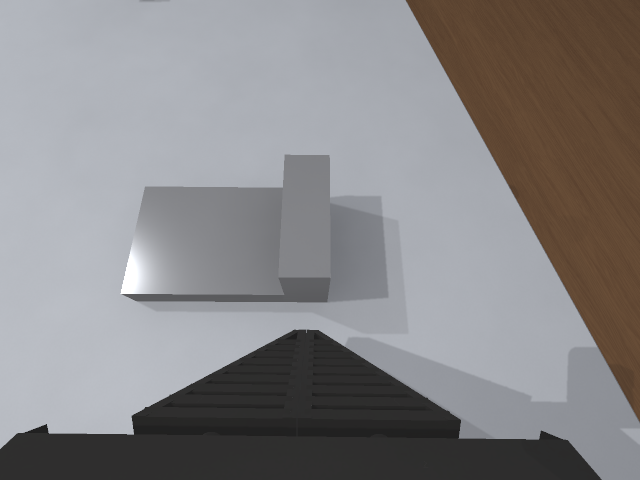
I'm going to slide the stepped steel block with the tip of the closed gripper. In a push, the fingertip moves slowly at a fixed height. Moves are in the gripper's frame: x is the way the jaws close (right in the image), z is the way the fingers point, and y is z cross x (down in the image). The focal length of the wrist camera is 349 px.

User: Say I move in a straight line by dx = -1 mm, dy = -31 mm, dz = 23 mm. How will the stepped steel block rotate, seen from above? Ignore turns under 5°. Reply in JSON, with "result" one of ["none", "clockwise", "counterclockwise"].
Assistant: {"result": "counterclockwise"}
